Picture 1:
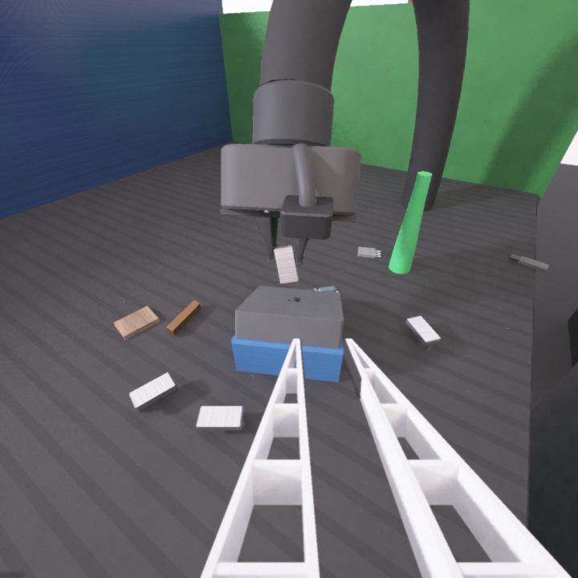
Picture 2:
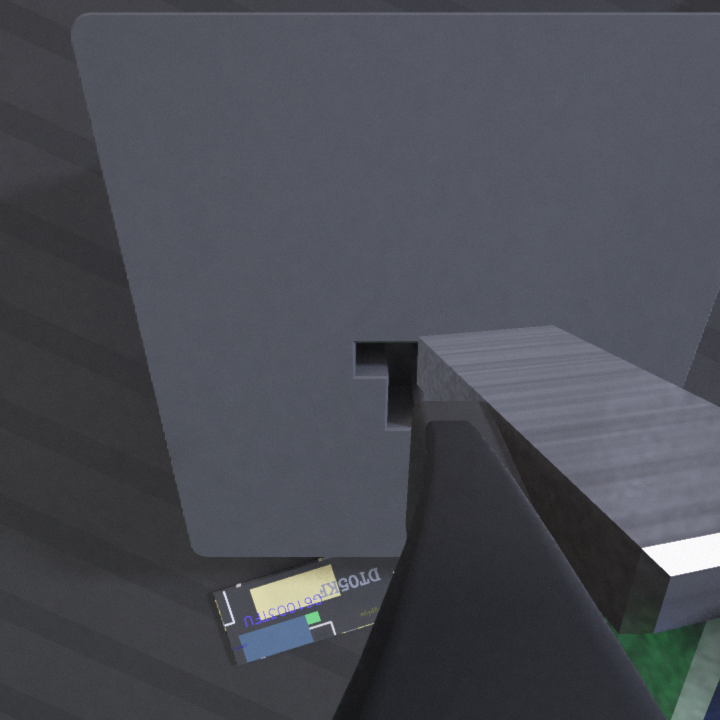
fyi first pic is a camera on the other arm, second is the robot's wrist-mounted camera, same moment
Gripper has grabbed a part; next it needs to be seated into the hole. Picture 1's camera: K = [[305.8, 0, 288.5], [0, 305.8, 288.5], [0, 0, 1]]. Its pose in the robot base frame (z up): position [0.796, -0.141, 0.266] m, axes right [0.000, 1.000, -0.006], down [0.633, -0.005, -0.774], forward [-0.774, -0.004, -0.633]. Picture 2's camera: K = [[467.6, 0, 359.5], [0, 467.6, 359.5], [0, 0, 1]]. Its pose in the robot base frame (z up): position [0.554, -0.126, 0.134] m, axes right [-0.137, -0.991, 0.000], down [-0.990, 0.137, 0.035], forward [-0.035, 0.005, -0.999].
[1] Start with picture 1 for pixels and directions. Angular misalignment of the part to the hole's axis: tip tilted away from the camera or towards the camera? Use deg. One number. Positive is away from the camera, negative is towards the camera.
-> +5
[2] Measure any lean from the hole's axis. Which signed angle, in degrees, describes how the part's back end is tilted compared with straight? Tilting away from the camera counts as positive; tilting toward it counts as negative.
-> -5°
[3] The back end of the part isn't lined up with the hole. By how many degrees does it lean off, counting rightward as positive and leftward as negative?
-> -13°
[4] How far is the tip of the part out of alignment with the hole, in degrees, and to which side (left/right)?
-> 13 degrees, right
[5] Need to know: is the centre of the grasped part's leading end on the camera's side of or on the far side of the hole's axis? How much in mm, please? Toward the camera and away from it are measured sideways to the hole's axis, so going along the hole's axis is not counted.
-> 12 mm to the camera's side
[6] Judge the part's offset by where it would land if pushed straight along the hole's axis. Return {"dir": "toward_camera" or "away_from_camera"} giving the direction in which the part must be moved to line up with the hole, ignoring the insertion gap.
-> {"dir": "away_from_camera"}
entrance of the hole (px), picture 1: [297, 299]
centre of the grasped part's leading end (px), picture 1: [290, 280]
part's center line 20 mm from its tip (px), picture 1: [287, 262]
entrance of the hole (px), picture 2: [405, 388]
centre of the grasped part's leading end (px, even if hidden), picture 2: [478, 393]
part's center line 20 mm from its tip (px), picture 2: [572, 482]
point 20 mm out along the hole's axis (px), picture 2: [416, 456]
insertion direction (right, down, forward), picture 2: [0.00, -0.46, 0.89]
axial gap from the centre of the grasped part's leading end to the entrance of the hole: 23 mm
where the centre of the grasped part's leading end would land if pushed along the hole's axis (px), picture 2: [449, 325]
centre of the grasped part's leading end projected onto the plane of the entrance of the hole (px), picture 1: [289, 301]
